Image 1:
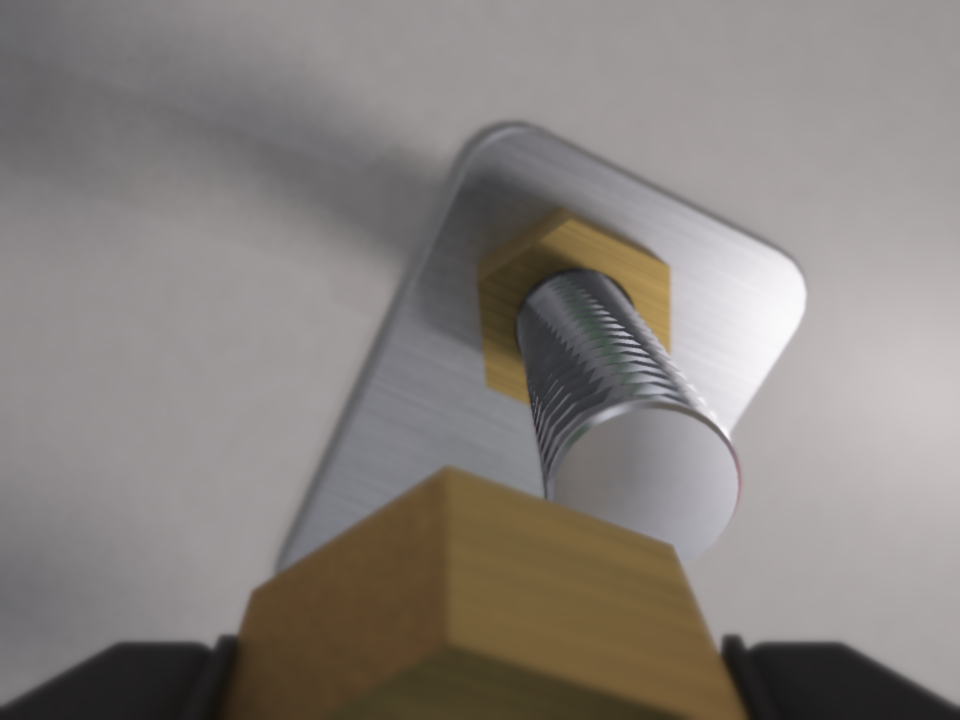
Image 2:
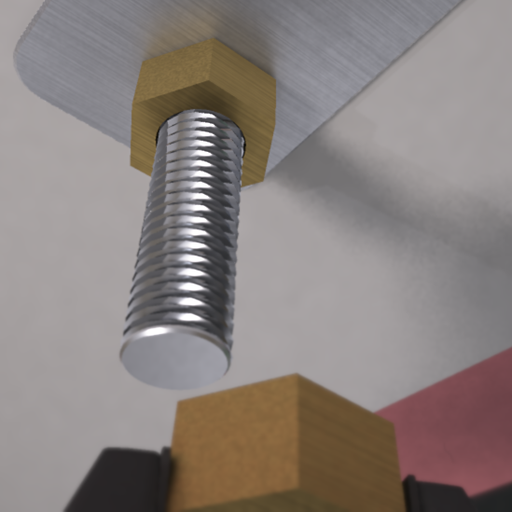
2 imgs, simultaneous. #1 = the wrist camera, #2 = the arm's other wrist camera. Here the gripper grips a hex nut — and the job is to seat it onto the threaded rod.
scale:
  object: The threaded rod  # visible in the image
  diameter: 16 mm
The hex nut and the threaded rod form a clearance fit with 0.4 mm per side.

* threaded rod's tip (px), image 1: (645, 494)
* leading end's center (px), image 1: (474, 654)
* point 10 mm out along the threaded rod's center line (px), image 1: (676, 568)
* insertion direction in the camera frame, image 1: [0.00, -0.32, 0.95]
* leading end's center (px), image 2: (277, 445)
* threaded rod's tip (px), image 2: (175, 362)
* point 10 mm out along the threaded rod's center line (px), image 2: (166, 431)
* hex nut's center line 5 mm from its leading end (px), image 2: (277, 484)
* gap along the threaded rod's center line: 12.5 mm
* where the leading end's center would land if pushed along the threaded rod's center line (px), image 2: (277, 357)
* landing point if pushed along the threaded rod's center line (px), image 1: (475, 547)
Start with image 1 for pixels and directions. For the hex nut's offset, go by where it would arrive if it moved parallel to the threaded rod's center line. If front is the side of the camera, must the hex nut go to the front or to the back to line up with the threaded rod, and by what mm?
To the front, 2.1 mm.
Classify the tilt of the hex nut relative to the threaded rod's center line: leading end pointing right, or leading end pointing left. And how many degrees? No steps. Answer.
left, 1°
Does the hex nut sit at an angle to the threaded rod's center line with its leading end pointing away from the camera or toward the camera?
toward
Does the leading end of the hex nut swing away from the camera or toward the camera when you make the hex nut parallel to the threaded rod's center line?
away
